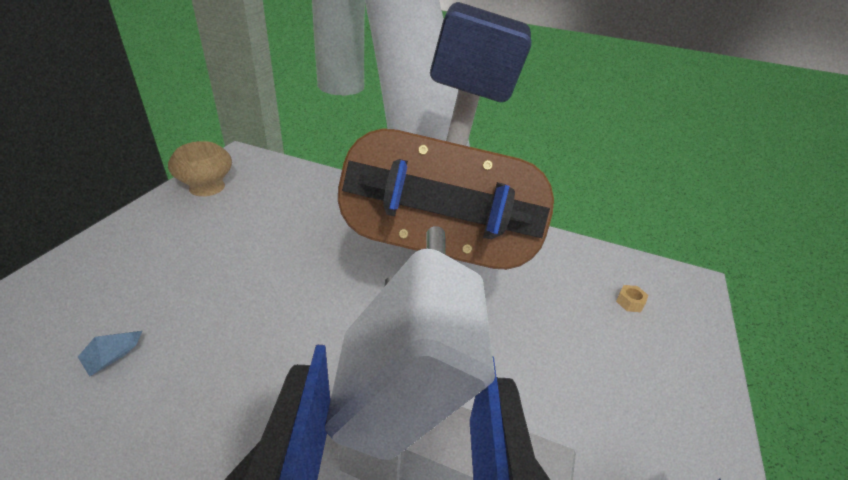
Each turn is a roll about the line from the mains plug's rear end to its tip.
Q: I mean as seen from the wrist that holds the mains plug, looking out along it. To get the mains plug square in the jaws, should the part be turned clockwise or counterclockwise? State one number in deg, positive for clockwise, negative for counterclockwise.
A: -31
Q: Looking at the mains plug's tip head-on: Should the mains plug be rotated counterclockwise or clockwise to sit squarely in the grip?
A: clockwise
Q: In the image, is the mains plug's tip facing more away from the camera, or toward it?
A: away
